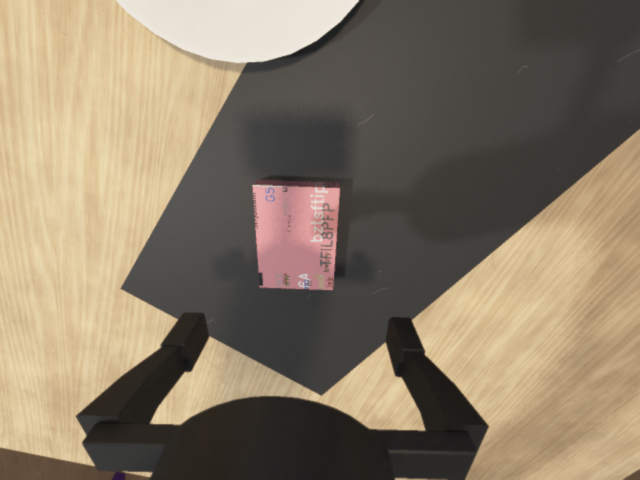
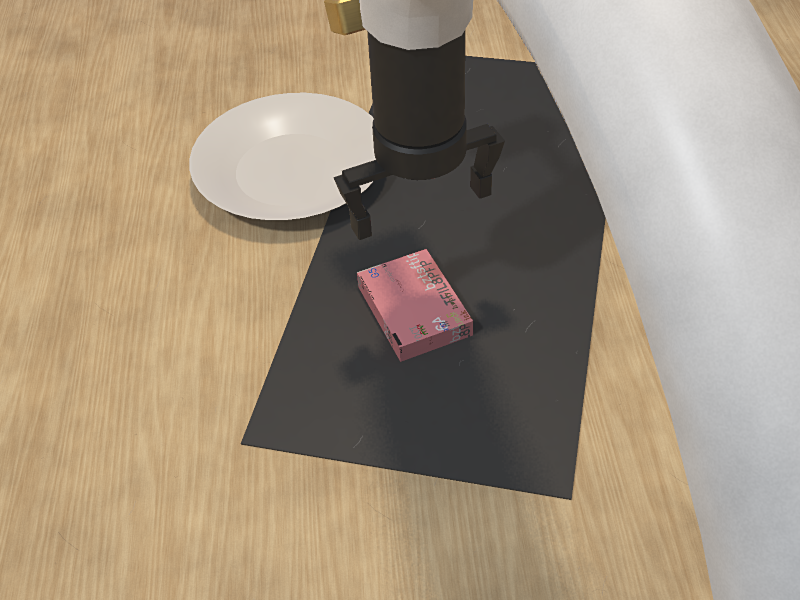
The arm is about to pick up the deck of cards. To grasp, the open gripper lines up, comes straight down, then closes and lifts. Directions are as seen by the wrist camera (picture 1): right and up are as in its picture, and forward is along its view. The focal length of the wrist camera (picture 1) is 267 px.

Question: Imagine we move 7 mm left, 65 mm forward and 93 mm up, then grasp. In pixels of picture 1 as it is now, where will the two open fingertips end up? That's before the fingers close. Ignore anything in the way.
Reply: (236, 164) and (353, 167)

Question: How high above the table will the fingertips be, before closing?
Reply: 7 mm

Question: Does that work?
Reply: No.

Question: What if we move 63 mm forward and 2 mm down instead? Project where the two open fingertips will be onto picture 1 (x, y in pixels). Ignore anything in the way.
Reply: (245, 299) and (364, 302)

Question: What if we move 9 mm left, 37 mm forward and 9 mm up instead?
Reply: (218, 291) and (356, 294)

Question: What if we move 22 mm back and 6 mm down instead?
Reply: (183, 359) and (401, 365)
